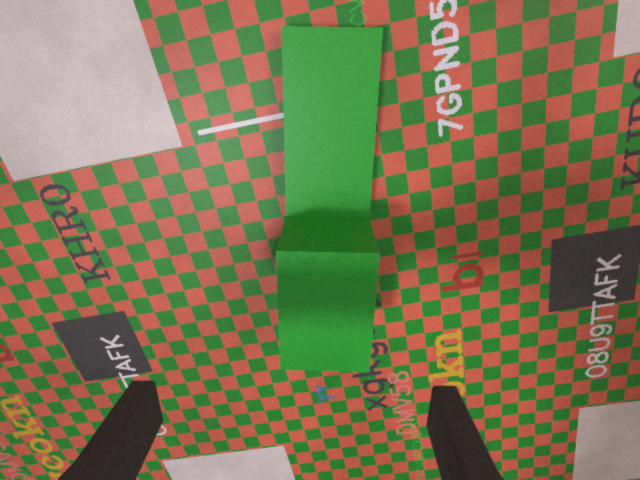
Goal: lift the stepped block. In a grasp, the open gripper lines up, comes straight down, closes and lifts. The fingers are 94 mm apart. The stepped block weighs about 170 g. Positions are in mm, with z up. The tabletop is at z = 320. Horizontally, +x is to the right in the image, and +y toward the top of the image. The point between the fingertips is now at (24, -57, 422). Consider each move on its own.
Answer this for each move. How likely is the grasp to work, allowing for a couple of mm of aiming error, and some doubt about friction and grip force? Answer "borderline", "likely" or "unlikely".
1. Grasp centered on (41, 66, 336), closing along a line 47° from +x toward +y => unlikely
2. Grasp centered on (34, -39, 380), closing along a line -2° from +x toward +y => unlikely
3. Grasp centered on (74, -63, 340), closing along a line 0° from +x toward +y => unlikely
